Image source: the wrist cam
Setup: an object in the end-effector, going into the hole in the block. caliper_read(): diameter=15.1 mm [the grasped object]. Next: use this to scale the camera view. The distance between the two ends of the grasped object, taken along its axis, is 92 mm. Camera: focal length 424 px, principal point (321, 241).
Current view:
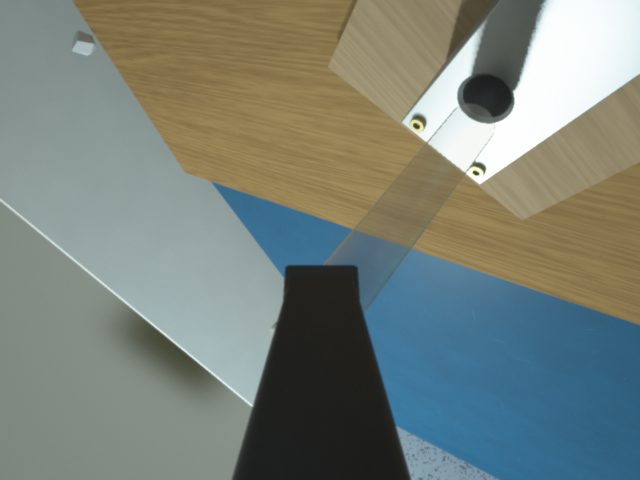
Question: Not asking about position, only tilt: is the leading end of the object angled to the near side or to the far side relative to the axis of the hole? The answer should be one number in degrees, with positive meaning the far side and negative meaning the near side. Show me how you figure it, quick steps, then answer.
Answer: Leading end at (473, 123)
50 mm back along its center line: (391, 227)
If it were straight, that would be at (402, 237)
The difference has a component of 2.3 px to the near side
At about 1.98 px/mm, that's 2.3 / 1.98 = 1.2 mm
Its back end leans asin(1.2 / 50) = 1° that way, so its leading end points to the far side
=> 1

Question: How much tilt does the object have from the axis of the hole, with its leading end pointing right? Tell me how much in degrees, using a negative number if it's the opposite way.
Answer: 4

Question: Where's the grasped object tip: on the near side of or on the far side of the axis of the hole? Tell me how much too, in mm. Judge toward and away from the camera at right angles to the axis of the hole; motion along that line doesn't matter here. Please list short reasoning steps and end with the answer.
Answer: Leading end at (473, 123), hole at (484, 99)
Gap along the axis ≈ 9.2 mm
Pushed straight in, it lands at (483, 105)
Its miss has a component of 6.0 px to the far side
Scale that way ≈ 2.64 px/mm
Offset = 6.0 / 2.64 = 2.3 mm
=> 2.3 mm to the far side

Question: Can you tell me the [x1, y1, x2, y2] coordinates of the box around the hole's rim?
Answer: [461, 77, 510, 120]

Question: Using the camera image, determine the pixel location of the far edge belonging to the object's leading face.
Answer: (464, 137)

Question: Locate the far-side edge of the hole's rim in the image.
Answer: (474, 116)

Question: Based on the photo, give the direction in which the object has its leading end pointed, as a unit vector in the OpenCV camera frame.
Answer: [0.59, -0.68, 0.43]

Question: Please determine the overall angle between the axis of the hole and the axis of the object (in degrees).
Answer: 5
